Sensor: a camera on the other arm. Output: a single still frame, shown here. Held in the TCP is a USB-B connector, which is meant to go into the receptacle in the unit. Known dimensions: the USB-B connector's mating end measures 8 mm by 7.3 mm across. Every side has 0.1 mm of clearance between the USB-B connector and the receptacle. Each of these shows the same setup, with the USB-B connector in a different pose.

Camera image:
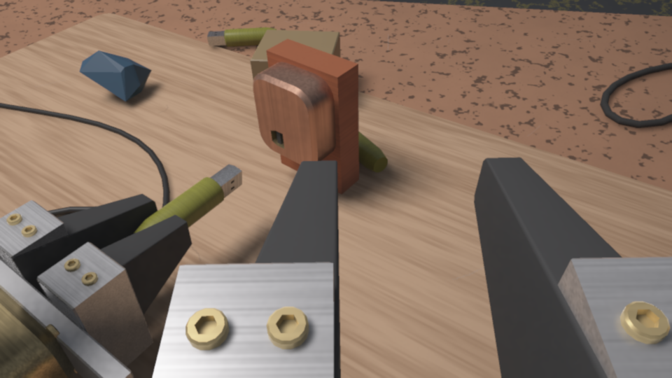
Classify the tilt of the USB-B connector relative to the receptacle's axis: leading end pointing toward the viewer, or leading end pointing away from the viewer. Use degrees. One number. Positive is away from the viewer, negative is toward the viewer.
+3
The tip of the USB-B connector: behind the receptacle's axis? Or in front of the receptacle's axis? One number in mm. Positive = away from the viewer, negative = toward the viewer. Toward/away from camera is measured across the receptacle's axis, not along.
-2.0
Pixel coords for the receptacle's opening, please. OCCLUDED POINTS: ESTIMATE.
(277, 138)

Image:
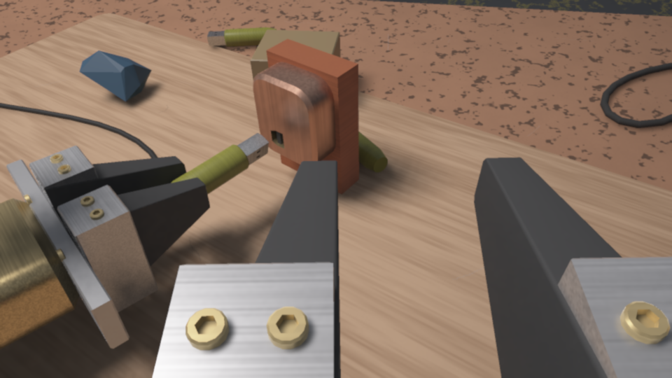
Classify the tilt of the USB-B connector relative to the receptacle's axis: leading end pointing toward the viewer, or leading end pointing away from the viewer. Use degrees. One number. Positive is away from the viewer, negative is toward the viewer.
-7
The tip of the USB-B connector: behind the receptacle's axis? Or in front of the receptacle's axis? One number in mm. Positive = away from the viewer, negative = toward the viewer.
-2.4
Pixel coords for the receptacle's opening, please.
(277, 138)

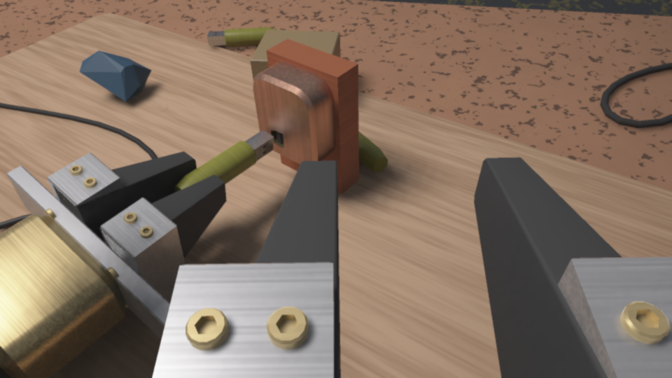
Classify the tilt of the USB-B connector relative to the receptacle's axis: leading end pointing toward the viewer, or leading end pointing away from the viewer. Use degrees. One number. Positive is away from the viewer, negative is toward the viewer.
0
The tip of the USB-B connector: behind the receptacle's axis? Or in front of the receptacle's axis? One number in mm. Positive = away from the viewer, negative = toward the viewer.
+3.4
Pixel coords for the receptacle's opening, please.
(277, 138)
